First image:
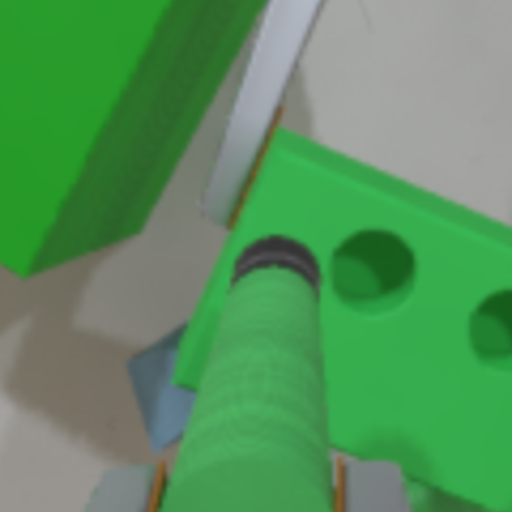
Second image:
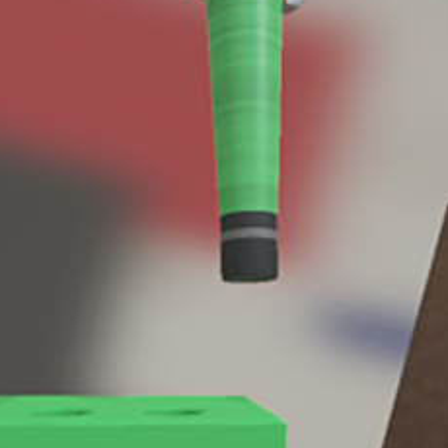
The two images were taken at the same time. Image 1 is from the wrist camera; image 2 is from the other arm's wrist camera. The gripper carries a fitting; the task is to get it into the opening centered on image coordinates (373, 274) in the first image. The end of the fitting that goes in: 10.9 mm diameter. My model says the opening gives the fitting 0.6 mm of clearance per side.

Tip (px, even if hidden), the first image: [277, 275]
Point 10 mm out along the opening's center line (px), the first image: [378, 292]
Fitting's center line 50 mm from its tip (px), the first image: [255, 459]
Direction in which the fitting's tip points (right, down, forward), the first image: [-0.03, -0.27, 0.96]
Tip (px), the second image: [249, 279]
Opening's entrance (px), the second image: [171, 410]
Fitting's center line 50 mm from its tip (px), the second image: [244, 23]
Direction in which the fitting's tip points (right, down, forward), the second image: [0.01, 1.00, -0.06]
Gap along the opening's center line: 25.0 mm
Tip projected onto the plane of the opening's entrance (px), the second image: [248, 410]
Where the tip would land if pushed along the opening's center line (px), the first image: [277, 230]
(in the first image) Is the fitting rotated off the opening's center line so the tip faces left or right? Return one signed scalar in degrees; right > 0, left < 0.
2
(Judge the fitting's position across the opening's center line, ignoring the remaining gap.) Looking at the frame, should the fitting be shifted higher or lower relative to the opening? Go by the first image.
Lower
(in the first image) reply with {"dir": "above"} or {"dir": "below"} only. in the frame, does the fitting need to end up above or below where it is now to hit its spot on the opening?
{"dir": "below"}
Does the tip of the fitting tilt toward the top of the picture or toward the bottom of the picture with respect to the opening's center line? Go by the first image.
Up
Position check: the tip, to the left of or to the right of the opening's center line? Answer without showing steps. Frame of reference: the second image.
Right
